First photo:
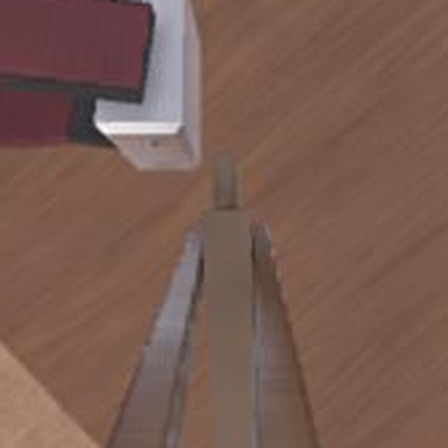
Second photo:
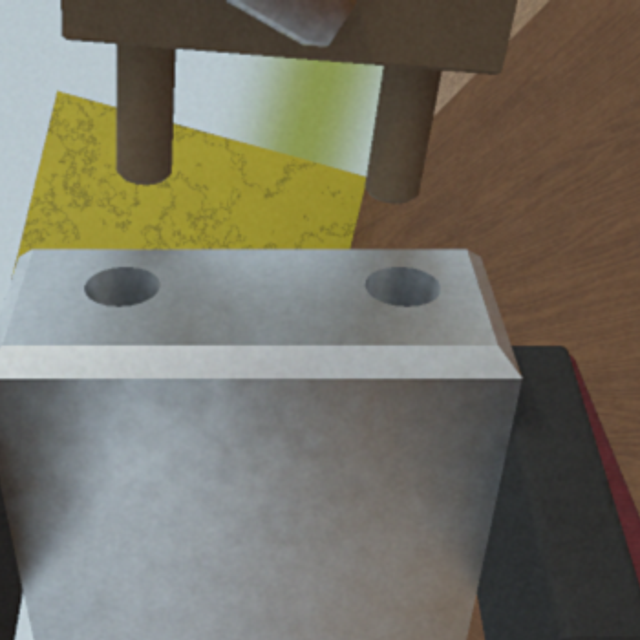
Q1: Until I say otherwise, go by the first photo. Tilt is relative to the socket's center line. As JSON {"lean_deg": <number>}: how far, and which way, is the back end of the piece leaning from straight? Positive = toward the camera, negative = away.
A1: {"lean_deg": -4}
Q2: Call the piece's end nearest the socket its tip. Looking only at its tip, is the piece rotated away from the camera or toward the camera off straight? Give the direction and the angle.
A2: Toward the camera, 4°
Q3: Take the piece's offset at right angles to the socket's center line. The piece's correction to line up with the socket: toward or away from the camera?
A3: Away
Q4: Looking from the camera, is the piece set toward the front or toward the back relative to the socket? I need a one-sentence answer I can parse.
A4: It is set toward the front.
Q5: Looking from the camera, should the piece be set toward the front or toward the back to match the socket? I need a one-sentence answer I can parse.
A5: It should be set toward the back.
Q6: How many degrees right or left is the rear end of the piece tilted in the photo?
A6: 4° right.
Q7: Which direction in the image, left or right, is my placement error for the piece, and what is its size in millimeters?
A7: Right, 16.6 mm
